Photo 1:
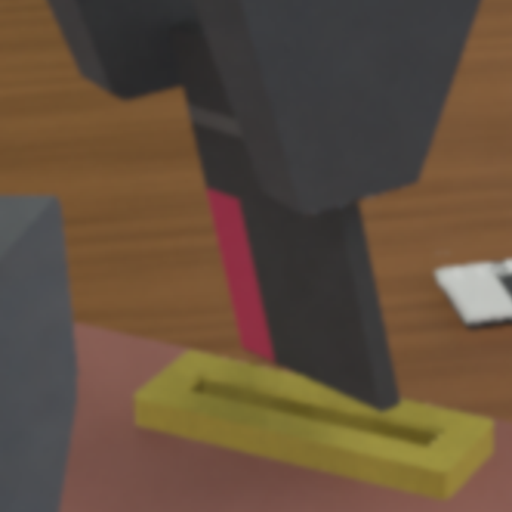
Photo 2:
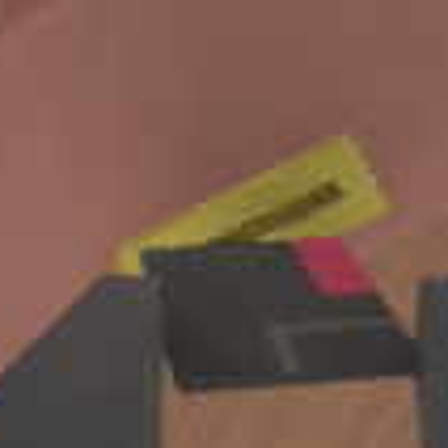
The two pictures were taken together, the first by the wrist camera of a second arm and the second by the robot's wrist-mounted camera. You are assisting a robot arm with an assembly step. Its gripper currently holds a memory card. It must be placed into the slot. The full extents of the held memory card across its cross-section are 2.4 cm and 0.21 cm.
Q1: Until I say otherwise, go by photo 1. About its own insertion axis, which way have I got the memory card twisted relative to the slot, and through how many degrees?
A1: Clockwise, through 29 degrees.
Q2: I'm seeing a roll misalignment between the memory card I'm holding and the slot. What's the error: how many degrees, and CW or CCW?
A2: 29° CW
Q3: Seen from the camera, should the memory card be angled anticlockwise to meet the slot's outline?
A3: Yes
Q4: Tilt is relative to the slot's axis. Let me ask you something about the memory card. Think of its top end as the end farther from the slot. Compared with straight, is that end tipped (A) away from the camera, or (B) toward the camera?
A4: A
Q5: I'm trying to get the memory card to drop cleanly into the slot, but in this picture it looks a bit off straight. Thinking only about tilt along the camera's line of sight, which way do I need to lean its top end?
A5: Toward the camera
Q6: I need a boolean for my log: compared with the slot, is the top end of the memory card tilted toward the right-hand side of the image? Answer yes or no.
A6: no
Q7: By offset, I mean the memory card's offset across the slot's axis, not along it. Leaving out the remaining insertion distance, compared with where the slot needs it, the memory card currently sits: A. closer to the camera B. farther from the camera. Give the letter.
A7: A
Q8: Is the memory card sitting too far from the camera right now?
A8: No
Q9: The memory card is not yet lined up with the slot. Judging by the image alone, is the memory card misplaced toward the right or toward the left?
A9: Toward the right
